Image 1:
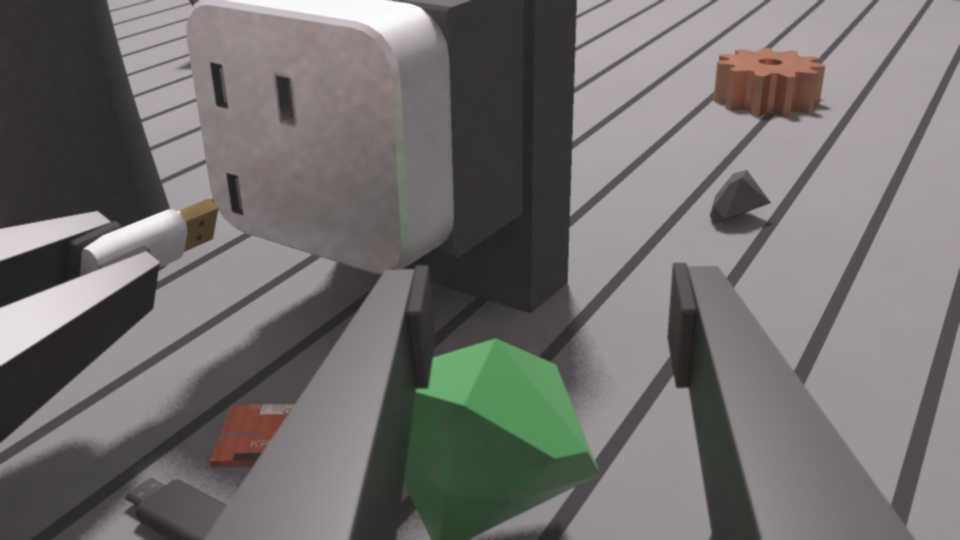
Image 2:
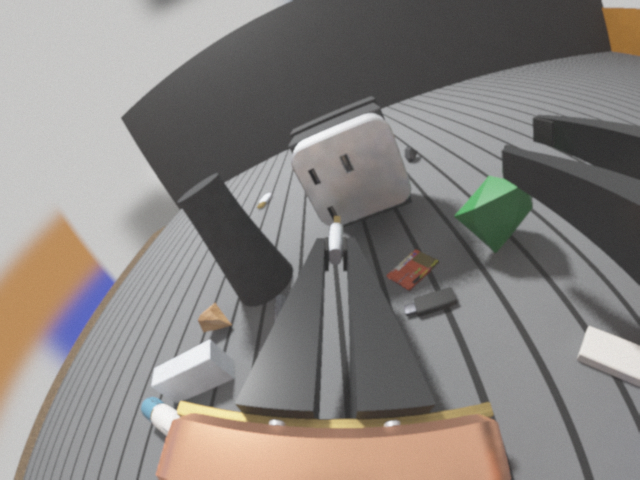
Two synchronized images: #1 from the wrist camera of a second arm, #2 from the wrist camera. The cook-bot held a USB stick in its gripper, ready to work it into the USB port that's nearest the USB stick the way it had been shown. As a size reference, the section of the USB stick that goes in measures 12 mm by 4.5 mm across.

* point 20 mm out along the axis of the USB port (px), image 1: [180, 219]
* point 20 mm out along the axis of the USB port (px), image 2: [332, 227]
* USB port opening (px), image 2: [332, 213]
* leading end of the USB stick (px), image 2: [337, 223]

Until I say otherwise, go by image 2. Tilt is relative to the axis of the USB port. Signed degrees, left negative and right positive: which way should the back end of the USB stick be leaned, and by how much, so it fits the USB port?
+3°
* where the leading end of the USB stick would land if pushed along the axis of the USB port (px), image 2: [337, 215]
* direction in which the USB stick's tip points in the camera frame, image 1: [0.58, -0.38, 0.72]
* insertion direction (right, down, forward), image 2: [0.05, -0.57, 0.82]
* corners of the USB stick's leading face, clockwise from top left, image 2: [334, 215], [340, 215], [340, 230], [334, 230]
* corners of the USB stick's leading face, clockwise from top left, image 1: [208, 197], [219, 206], [213, 239], [203, 230]

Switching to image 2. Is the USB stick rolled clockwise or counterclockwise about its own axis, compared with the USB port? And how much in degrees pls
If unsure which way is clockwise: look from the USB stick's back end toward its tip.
23 degrees clockwise
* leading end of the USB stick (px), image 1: [211, 218]
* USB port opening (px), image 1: [234, 194]
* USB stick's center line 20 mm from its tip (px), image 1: [151, 244]
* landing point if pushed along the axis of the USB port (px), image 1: [242, 204]

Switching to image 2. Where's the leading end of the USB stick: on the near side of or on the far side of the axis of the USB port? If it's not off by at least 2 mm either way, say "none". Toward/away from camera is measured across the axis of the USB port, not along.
none

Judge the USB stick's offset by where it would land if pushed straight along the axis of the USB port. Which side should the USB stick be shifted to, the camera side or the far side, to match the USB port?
The camera side, 1.4 mm.

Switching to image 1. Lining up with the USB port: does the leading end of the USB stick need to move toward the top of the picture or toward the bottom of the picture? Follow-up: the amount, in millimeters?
3.4 mm up

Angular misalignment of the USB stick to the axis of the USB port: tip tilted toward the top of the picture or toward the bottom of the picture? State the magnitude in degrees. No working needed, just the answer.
2 degrees down

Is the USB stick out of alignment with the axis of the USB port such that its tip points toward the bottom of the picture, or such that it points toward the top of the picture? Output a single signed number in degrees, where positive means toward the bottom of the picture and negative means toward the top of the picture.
2
